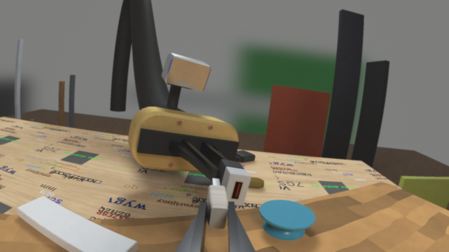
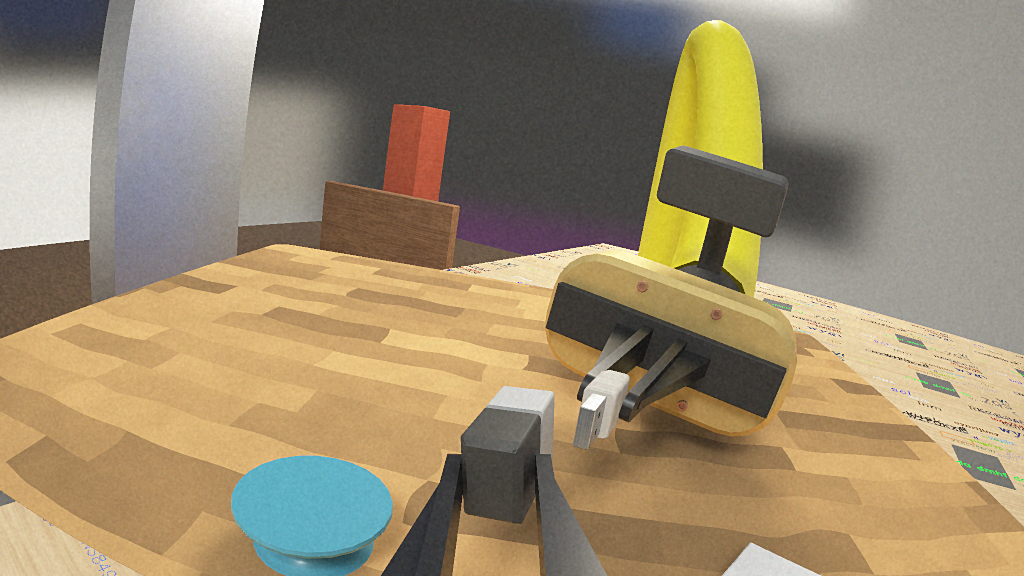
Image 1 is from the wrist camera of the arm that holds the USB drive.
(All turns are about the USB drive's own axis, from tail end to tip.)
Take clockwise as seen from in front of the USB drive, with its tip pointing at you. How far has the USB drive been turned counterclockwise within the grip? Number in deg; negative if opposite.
8
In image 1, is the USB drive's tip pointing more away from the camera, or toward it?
Away
